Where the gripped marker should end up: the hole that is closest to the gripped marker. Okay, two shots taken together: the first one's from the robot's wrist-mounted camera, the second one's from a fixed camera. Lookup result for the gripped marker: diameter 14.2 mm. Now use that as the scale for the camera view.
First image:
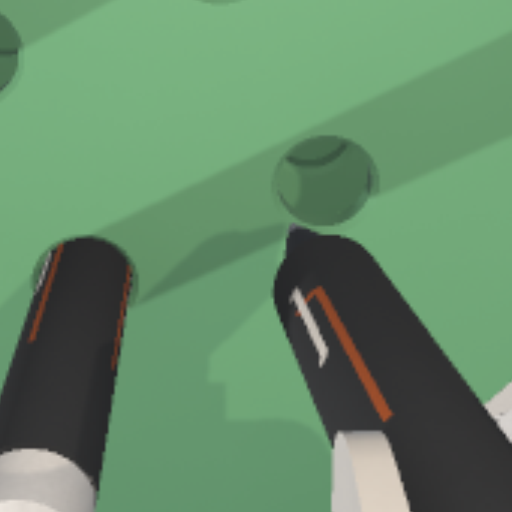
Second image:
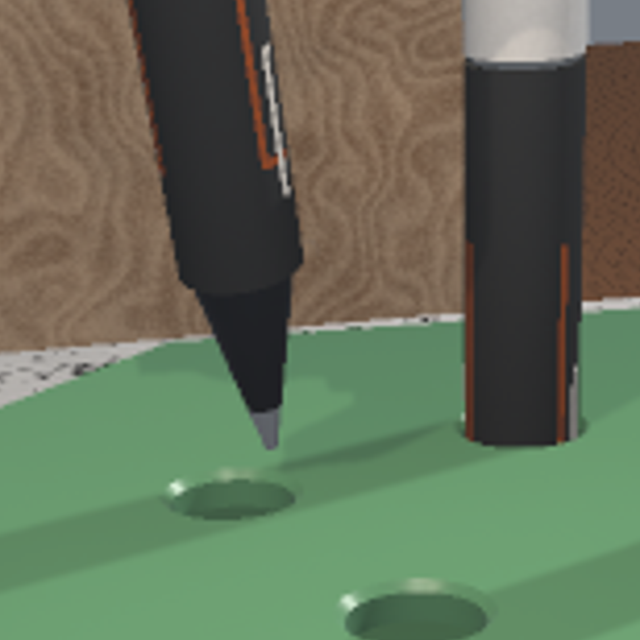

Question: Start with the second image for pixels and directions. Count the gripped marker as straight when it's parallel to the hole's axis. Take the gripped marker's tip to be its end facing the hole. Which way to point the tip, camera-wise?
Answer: Toward the camera.
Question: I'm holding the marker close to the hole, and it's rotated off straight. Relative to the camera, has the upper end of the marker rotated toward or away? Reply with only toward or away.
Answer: toward
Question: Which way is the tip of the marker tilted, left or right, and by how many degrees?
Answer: Right, 6 degrees
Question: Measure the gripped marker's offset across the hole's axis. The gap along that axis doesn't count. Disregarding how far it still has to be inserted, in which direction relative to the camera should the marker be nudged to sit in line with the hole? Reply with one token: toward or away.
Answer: toward
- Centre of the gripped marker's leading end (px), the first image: [293, 227]
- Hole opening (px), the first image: [325, 186]
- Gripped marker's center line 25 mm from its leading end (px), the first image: [331, 295]
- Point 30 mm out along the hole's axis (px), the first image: [353, 294]
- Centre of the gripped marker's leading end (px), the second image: [271, 447]
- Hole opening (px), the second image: [232, 493]
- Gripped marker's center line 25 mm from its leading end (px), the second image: [238, 250]
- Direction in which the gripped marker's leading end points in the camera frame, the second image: [0.13, 0.77, 0.62]
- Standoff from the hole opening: 3.5 mm
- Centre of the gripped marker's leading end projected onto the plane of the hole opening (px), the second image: [272, 475]
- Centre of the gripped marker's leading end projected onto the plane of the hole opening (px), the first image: [291, 216]
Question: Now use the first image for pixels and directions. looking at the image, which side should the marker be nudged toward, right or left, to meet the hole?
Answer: right
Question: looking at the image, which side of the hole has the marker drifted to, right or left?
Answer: left
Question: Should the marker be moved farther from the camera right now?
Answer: No
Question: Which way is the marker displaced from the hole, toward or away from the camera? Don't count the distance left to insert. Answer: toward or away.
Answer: away
